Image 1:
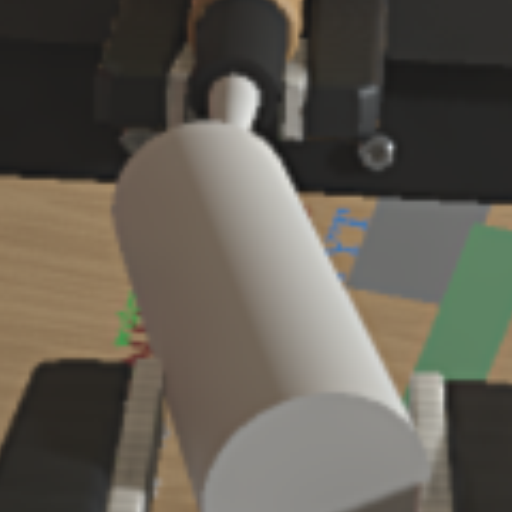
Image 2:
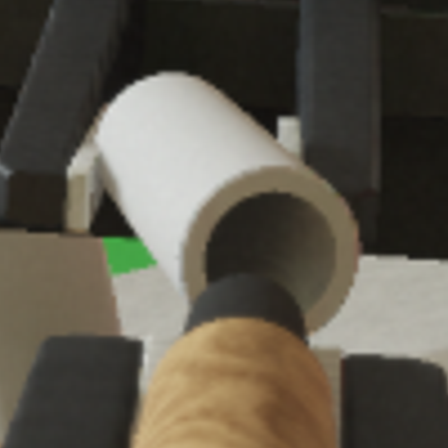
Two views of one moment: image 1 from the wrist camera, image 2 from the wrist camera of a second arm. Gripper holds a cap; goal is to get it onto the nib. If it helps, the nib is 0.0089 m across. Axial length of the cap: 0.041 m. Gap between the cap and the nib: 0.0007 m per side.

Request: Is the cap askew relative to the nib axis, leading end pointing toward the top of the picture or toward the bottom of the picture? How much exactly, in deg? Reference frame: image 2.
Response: down, 1.5°
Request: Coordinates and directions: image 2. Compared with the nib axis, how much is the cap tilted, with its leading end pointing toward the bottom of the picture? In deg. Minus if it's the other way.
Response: +1.5
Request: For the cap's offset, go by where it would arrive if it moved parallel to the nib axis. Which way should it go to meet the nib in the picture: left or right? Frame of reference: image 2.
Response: Left
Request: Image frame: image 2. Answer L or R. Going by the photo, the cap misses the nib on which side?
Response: R
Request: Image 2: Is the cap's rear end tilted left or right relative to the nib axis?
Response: left
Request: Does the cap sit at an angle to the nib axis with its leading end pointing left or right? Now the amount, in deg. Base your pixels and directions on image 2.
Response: right, 13.7°
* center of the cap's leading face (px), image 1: [200, 202]
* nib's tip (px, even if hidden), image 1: [227, 147]
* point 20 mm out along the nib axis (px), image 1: [211, 256]
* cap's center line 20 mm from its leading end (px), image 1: [249, 324]
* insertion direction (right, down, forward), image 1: [0.01, -0.34, 0.94]
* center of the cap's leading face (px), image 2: [270, 258]
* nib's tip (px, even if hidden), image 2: [248, 293]
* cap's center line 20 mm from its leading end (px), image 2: [216, 199]
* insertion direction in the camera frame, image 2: [0.01, 0.07, -1.00]
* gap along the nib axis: 11 mm
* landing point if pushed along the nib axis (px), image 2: [269, 294]
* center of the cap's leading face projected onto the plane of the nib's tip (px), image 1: [209, 146]
